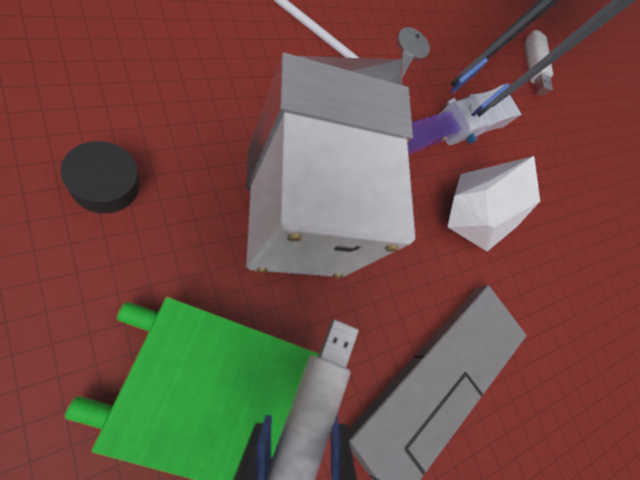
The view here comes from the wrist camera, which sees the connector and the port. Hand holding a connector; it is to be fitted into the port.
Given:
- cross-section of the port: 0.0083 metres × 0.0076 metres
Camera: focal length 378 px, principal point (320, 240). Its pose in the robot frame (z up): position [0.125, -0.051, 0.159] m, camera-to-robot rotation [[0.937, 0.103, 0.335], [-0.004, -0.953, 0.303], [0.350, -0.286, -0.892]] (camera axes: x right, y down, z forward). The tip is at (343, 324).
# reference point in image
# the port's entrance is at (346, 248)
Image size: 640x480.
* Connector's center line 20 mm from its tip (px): (320, 389)
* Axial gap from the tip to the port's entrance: 25.1 mm
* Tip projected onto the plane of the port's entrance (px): (341, 247)

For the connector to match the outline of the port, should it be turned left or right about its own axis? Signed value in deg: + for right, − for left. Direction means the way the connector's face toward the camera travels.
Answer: 8

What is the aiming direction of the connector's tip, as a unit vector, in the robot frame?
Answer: [0.35, 0.93, 0.10]

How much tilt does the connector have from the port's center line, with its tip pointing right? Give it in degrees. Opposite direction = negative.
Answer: 21

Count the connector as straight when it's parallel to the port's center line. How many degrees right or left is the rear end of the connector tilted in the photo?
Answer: 21° left.

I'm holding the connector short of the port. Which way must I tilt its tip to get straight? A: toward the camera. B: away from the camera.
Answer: A

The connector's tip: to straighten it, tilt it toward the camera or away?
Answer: Toward, by 3°.

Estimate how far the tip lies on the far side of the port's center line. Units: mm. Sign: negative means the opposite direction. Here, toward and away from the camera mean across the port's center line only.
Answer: -1.3

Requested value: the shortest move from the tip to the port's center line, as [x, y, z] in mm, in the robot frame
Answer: [1.9, 0.0, -0.6]

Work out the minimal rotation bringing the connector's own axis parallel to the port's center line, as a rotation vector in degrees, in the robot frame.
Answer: [-6, 0, 20]

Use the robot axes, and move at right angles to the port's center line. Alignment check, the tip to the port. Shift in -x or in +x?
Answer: +x
